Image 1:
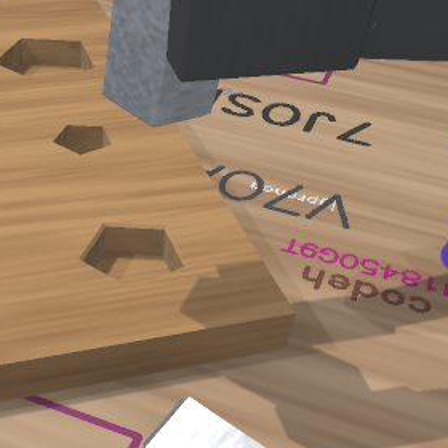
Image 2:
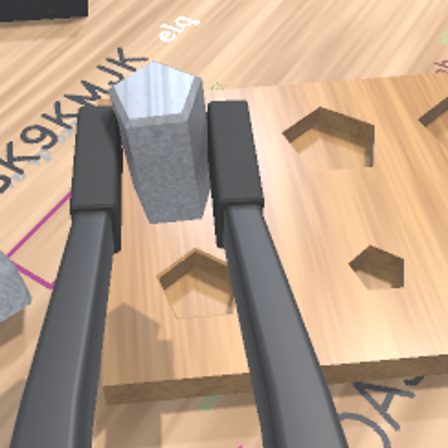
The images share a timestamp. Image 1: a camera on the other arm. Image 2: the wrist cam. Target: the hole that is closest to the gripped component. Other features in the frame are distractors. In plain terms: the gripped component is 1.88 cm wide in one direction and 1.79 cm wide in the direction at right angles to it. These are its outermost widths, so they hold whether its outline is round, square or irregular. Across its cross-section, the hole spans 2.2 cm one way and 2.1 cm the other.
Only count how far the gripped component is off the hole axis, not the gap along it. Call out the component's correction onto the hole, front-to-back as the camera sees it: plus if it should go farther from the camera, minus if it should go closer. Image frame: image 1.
+6 mm

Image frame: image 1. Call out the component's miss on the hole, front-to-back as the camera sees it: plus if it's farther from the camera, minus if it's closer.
-6 mm

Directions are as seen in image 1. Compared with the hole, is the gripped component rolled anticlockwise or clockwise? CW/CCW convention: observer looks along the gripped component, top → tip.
Clockwise

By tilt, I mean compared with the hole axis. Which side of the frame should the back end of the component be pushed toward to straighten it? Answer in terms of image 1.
Left

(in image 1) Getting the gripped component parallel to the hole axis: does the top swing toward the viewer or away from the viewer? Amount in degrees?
4° away

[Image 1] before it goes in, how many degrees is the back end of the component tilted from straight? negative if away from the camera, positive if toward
+4°

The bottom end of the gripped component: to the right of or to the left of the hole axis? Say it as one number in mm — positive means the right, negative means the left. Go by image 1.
3

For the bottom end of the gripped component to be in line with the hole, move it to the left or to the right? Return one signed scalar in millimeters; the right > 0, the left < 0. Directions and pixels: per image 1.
-3
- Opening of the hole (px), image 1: (134, 251)
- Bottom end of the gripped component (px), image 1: (156, 100)
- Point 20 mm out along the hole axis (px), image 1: (138, 170)
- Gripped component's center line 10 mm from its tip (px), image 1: (167, 44)
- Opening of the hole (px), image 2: (200, 284)
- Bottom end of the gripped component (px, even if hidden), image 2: (174, 196)
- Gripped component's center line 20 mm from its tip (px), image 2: (163, 139)
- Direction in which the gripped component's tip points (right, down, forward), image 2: [0.13, 0.64, 0.76]
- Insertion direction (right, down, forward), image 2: [0.03, 0.70, 0.71]
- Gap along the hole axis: 37 mm
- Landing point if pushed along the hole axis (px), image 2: (177, 288)
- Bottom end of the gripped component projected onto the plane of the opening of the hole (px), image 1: (144, 268)

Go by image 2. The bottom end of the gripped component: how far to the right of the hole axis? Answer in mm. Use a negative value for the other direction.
-6

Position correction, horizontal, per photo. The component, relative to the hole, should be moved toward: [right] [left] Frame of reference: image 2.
Right
